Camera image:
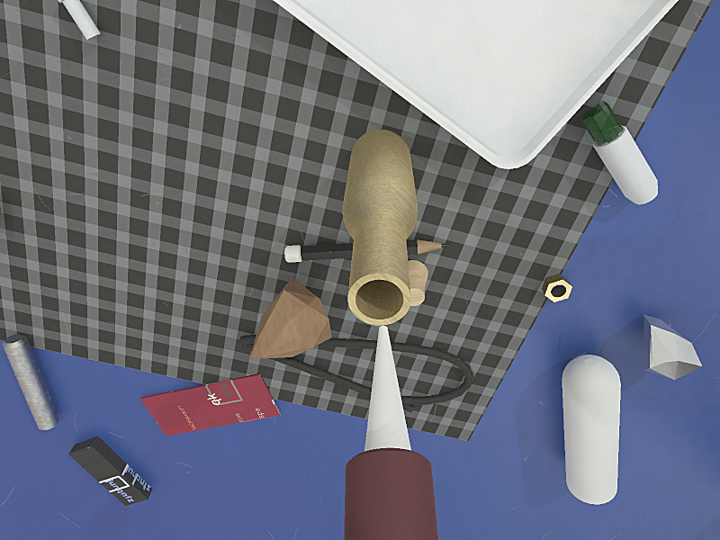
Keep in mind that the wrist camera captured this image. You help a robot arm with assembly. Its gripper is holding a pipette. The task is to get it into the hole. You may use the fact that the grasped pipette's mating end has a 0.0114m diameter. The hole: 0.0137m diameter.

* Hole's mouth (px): (379, 300)
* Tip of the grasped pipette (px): (383, 328)
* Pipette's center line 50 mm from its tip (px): (390, 527)
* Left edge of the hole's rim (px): (355, 299)
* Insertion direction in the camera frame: [0.04, -0.51, 0.86]
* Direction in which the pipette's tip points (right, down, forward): [0.00, -0.75, 0.66]
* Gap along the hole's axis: 9 mm
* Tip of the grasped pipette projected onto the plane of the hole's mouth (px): (383, 308)
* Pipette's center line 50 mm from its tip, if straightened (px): (383, 491)
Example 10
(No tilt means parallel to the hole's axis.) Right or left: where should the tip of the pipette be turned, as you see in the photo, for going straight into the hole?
right
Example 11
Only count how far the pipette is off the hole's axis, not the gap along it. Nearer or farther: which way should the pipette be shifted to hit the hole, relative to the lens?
Nearer
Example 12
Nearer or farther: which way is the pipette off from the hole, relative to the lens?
Farther
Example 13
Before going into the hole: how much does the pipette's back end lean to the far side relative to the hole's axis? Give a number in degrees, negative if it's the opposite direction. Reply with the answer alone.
18
